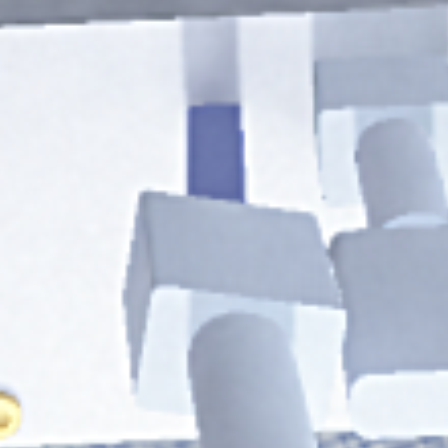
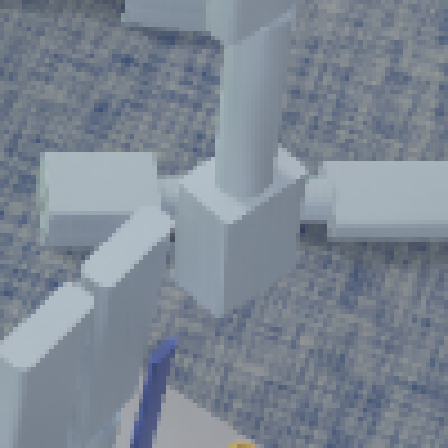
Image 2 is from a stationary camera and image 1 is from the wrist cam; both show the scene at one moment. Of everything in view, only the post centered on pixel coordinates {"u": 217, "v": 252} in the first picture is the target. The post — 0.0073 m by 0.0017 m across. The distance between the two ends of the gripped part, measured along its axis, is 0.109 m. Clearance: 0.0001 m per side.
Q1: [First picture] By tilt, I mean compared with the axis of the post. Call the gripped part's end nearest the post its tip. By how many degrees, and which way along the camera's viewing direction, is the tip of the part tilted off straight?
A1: 3.8° toward the camera
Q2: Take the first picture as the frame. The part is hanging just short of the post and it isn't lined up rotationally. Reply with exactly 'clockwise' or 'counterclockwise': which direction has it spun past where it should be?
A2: clockwise
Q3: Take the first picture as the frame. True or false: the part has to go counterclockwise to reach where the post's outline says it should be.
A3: True.
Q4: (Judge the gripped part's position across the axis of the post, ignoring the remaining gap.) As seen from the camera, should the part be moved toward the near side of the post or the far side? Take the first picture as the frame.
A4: far
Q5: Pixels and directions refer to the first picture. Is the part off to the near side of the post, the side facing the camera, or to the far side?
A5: near
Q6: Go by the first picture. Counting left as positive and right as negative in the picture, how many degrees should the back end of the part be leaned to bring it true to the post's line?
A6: 3.9°
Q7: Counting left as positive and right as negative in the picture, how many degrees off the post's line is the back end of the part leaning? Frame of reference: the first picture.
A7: -3.9°
